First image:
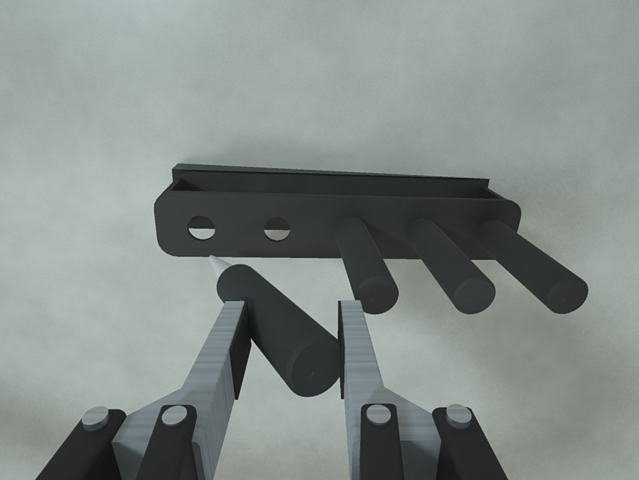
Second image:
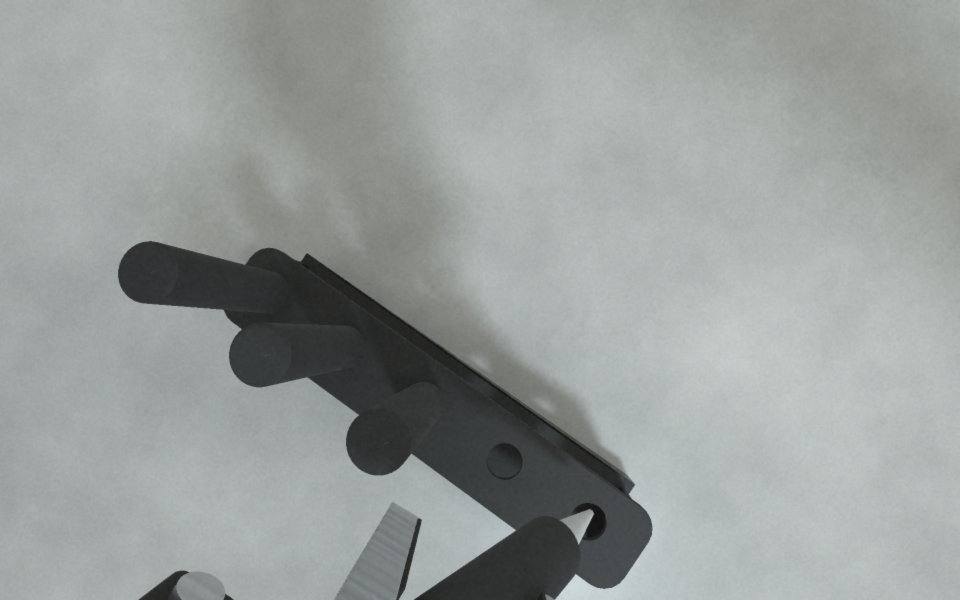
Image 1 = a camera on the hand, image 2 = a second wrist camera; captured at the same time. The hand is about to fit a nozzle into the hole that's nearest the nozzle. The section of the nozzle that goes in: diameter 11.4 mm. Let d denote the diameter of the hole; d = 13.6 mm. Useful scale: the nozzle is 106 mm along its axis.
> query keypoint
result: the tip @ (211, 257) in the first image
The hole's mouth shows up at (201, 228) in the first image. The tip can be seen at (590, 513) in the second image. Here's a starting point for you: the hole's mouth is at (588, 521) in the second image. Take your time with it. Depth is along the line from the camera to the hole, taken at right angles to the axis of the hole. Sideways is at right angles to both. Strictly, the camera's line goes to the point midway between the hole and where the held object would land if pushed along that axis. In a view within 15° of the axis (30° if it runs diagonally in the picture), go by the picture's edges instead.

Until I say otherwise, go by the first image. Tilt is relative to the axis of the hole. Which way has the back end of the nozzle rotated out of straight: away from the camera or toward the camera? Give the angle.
Toward the camera, 18.3°
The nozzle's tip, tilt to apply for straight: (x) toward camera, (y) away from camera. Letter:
x
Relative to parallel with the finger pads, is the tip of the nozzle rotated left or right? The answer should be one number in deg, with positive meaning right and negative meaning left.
-28.4
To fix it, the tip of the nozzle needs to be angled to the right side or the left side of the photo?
It needs to be angled to the right side.
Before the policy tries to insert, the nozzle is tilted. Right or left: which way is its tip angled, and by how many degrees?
Left, 17.2 degrees
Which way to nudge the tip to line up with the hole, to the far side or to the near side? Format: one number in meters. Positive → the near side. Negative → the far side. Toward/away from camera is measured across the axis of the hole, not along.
0.0031
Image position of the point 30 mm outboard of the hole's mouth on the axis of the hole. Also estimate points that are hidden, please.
(188, 253)
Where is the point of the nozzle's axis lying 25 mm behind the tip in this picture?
(226, 272)
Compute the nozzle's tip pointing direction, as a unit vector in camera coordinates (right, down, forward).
[-0.47, -0.22, 0.85]
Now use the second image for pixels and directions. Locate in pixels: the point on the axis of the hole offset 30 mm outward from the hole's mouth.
(604, 560)
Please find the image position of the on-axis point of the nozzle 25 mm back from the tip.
(567, 533)
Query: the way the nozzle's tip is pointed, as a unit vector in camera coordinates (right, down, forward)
[0.46, 0.16, 0.87]
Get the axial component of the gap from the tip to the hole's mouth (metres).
0.0191 m
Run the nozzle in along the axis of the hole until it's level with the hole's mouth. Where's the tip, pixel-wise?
(581, 493)
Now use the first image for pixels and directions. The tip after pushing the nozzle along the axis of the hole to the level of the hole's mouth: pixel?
(217, 241)
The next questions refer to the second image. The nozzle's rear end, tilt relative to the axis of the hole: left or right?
Left
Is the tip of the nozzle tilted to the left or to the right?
The tip is tilted to the right.
